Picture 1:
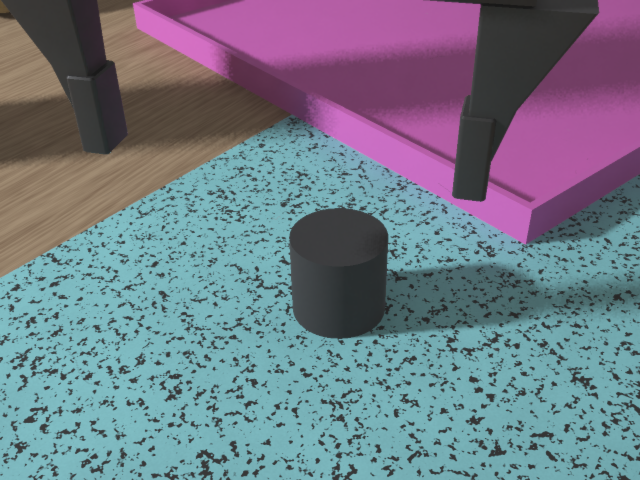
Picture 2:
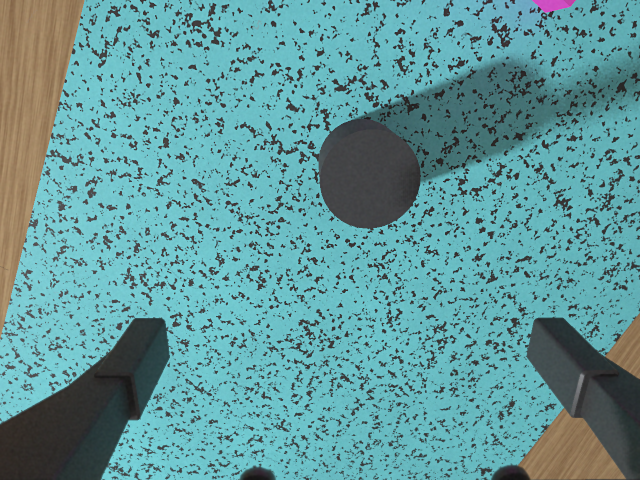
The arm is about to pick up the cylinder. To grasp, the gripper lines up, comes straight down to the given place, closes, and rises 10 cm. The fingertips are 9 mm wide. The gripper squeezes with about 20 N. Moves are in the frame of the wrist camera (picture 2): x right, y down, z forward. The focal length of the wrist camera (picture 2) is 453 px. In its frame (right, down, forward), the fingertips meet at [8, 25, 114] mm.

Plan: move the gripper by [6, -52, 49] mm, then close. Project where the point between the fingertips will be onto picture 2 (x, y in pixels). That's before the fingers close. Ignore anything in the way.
[358, 163]

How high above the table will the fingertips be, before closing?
9 mm

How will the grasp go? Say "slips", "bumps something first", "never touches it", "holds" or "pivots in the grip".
holds
